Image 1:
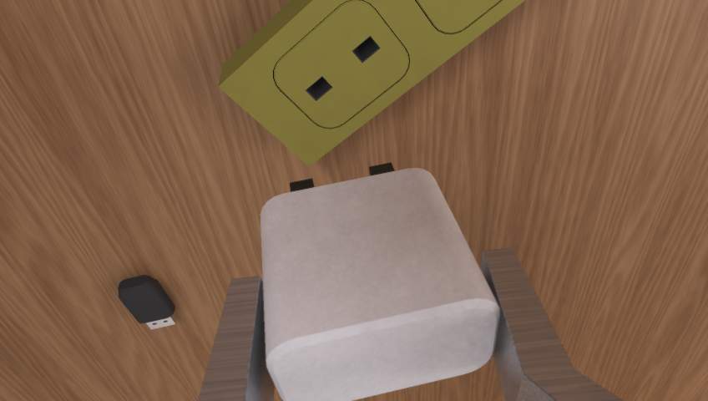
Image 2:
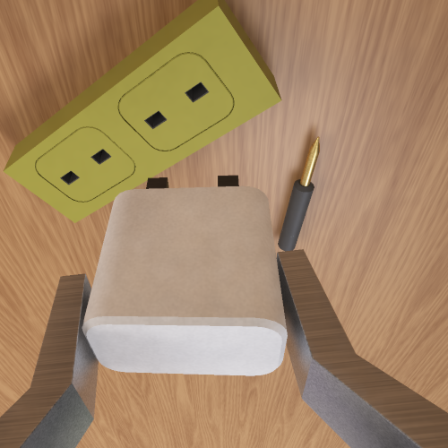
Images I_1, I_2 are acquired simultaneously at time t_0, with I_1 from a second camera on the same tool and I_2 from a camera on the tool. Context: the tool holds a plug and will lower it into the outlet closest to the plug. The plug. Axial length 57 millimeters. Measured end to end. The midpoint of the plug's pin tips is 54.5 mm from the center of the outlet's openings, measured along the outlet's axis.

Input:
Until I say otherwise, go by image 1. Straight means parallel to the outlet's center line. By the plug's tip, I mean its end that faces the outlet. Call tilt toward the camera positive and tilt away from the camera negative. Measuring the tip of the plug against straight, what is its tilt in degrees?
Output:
+2°
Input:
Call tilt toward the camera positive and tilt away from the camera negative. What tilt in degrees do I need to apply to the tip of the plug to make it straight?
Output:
-2°
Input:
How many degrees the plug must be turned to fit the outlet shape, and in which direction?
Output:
32° counterclockwise
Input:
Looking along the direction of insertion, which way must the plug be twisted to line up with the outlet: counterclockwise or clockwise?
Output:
counterclockwise
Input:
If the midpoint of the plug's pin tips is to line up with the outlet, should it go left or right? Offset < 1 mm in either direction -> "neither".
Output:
Right
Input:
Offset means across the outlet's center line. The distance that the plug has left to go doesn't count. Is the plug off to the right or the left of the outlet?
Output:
It's off to the left.
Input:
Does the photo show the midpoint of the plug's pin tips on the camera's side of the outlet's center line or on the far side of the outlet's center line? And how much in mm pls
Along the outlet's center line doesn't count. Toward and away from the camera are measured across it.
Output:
6.1 mm to the far side
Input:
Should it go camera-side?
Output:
Yes.
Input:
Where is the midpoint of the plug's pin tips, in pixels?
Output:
(341, 177)
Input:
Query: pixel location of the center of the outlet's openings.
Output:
(342, 69)
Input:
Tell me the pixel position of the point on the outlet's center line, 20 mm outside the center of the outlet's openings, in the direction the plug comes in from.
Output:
(348, 95)
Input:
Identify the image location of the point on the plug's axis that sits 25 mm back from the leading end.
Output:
(357, 240)
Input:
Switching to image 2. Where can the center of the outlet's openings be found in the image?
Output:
(175, 106)
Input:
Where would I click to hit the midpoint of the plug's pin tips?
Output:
(192, 180)
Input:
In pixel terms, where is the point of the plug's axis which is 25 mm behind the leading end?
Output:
(189, 239)
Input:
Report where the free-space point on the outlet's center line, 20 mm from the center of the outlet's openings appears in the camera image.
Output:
(175, 134)
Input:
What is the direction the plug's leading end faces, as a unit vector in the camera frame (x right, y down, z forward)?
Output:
[0.07, -0.70, 0.71]
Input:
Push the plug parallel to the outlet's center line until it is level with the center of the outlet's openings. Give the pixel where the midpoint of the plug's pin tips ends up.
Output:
(190, 91)
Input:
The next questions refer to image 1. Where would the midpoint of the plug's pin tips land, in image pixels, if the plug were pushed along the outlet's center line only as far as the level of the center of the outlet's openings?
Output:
(326, 89)
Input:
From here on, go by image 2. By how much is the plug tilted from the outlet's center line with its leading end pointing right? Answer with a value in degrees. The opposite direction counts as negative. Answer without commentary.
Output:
3
